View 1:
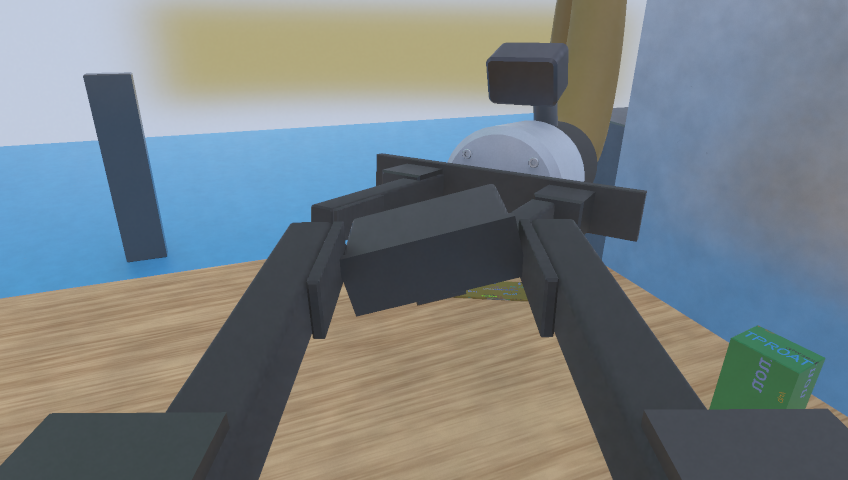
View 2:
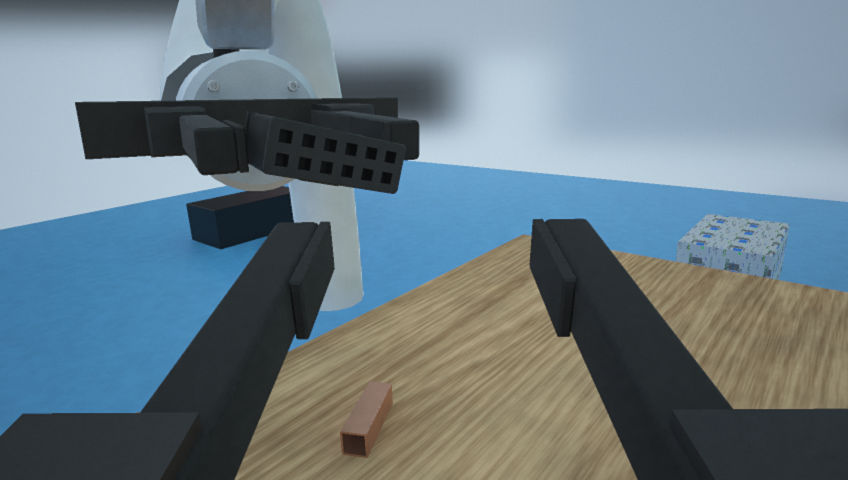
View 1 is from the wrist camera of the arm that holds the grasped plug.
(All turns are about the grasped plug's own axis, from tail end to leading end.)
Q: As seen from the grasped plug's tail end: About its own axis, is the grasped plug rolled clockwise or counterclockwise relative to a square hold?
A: Counterclockwise
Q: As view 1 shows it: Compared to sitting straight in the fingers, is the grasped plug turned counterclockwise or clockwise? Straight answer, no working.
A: Counterclockwise
